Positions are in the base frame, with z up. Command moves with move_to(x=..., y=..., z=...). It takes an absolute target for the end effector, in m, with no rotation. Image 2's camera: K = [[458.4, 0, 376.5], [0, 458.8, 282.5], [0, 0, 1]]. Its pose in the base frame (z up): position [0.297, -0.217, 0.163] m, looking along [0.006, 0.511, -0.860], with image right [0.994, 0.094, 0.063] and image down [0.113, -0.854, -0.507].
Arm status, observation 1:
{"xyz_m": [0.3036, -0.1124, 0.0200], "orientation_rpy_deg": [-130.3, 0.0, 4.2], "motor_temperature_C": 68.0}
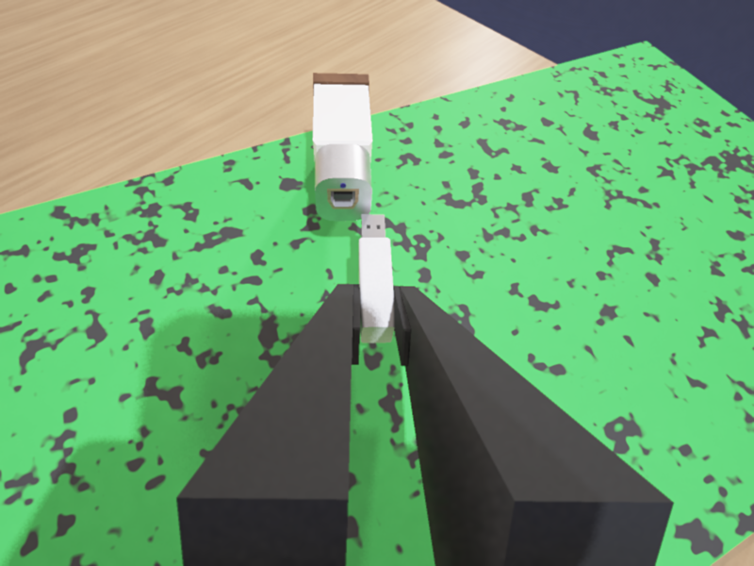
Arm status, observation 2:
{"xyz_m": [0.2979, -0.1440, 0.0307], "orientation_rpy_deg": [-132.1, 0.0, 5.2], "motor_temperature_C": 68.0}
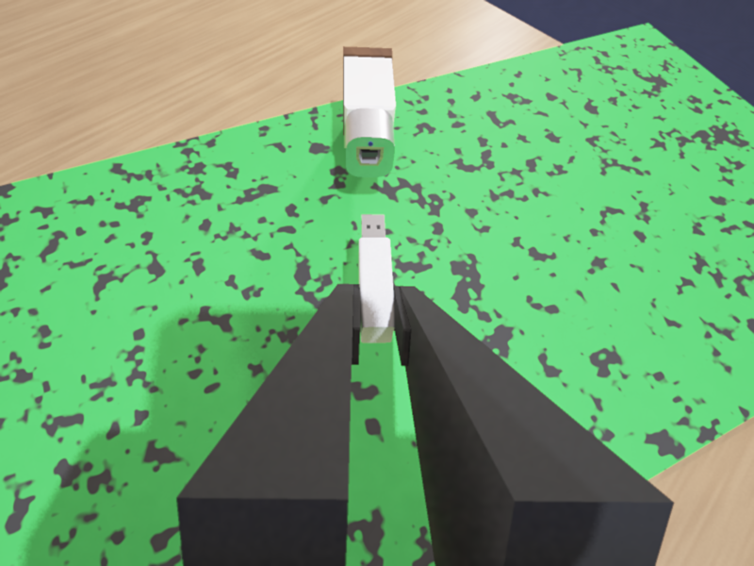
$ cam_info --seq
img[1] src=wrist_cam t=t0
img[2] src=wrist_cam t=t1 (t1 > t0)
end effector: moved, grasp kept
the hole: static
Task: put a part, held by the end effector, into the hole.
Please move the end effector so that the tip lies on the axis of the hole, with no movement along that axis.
move_to(x=0.2979, y=-0.1440, z=0.0306)

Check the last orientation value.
[-132.1, 0.0, 5.2]

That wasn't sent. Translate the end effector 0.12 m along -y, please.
move_to(x=0.2979, y=-0.2640, z=0.0307)
